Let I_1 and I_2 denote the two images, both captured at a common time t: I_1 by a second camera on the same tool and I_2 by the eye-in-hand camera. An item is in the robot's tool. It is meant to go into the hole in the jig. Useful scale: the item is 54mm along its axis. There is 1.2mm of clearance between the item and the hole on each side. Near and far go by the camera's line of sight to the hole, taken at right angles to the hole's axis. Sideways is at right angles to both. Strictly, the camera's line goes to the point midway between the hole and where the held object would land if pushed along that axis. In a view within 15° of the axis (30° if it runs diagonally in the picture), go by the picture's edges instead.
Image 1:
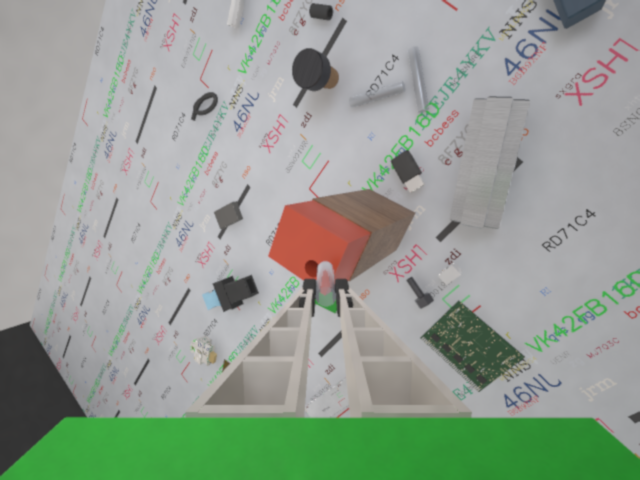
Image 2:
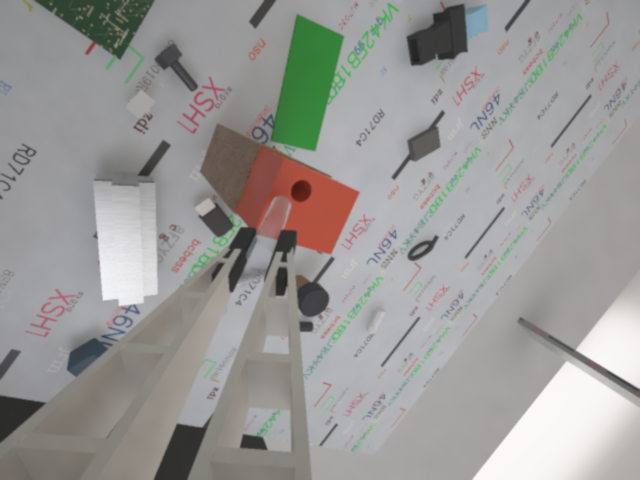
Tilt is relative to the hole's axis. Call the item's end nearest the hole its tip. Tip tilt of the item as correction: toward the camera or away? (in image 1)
As correction, the tip should be tilted 28° toward the camera.
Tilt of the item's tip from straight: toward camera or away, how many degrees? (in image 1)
Away, 28°
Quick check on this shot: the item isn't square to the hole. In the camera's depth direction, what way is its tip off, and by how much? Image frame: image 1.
Away from the camera, 28°
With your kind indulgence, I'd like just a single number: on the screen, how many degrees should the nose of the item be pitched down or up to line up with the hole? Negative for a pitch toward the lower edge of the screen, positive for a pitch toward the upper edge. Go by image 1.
-12°
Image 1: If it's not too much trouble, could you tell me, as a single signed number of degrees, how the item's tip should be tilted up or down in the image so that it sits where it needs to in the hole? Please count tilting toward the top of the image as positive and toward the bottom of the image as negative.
-12°
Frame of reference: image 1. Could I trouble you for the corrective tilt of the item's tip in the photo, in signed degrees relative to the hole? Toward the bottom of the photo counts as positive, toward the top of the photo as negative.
+12°
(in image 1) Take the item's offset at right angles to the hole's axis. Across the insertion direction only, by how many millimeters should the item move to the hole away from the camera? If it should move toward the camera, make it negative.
+13.9 mm
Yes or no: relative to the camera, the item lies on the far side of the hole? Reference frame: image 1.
No
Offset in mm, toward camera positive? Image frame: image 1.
13.9 mm
